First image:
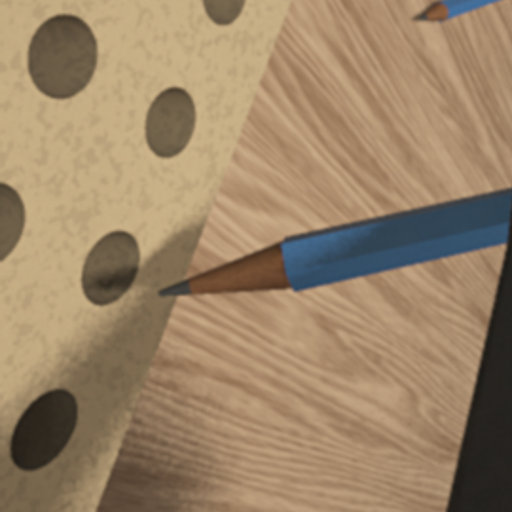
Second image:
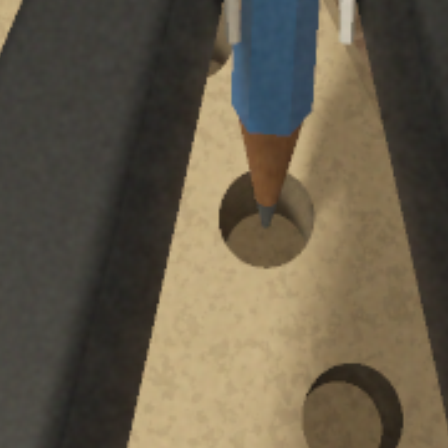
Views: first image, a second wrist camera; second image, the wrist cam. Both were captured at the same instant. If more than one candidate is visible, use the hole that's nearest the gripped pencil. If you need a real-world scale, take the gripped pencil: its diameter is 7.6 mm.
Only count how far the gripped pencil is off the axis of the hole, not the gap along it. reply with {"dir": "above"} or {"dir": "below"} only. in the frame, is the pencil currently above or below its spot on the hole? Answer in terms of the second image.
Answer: {"dir": "below"}

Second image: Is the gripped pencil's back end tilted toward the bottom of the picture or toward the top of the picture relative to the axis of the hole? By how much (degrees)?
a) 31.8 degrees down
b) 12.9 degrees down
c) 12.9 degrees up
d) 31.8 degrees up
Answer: d

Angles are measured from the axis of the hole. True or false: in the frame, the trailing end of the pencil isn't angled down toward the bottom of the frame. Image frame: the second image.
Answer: True
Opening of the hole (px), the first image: (111, 267)
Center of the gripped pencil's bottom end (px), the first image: (159, 293)
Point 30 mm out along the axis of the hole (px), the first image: (319, 316)
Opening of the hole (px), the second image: (266, 217)
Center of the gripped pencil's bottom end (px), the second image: (265, 225)
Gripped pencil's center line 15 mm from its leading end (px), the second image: (271, 114)
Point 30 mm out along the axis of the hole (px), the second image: (268, 163)
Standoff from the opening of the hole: 0.9 cm
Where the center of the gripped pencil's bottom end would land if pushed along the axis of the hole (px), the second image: (265, 237)
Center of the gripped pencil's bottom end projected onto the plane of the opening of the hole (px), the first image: (101, 279)

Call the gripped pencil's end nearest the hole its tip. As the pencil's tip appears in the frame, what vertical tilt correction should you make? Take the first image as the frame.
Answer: Tip tilted up
